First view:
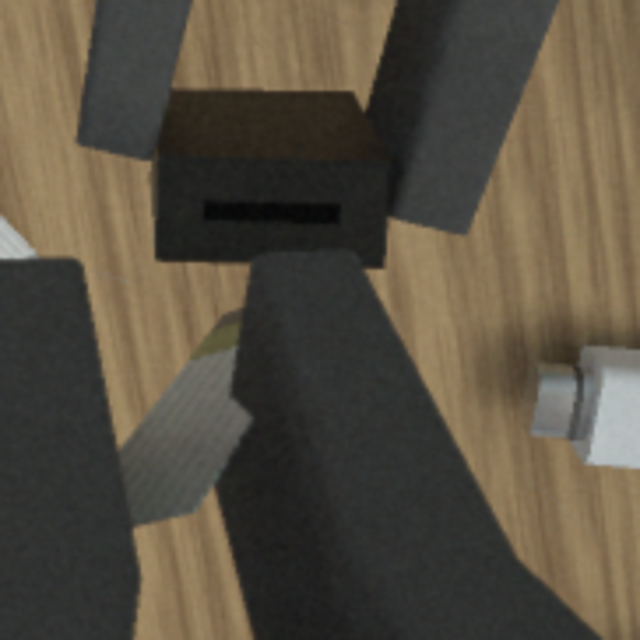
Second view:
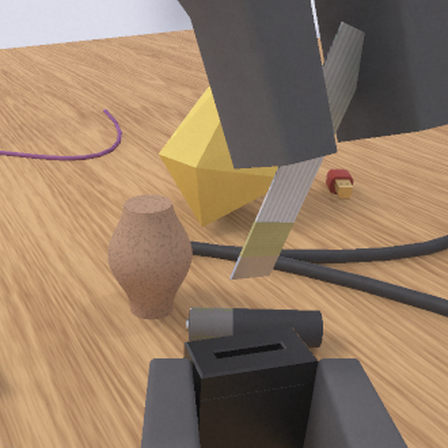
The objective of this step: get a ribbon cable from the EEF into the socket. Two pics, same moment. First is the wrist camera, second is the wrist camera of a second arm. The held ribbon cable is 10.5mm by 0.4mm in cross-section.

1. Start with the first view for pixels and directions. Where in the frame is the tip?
[282, 297]
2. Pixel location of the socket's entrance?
[271, 214]
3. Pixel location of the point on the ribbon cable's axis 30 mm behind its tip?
[165, 463]
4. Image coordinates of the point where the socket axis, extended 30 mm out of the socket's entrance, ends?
[311, 358]
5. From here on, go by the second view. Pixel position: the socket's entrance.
[249, 349]
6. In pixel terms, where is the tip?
[250, 277]
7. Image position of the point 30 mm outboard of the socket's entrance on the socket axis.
[265, 180]
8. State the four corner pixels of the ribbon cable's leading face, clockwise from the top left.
[229, 278], [267, 274], [269, 275], [231, 279]
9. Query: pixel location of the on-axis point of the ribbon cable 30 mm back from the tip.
[332, 95]
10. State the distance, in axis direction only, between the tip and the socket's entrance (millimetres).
12.6 mm
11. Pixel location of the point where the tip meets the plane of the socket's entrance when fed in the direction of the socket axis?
[244, 340]
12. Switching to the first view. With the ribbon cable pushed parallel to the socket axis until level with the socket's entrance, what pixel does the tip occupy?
[268, 243]
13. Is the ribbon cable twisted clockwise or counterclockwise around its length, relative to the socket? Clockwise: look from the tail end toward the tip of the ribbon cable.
counterclockwise
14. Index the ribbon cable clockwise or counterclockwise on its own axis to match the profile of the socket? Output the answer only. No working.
clockwise
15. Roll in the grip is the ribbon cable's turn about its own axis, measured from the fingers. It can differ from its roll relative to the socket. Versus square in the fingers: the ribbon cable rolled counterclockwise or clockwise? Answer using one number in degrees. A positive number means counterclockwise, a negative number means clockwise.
+28.1
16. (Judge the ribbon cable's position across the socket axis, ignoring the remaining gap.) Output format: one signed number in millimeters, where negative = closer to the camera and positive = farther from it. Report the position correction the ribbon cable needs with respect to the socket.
-2.6
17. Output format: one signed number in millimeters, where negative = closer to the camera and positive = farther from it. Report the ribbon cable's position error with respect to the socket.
2.6
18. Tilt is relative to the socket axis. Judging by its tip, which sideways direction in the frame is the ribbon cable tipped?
Right
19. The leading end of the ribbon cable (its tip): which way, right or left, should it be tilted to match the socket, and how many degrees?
Left, 19.1°
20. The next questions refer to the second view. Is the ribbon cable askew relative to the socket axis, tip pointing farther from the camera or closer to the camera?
closer
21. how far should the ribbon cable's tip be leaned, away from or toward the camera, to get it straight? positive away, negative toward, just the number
+8.6°
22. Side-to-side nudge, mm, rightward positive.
1.0 mm
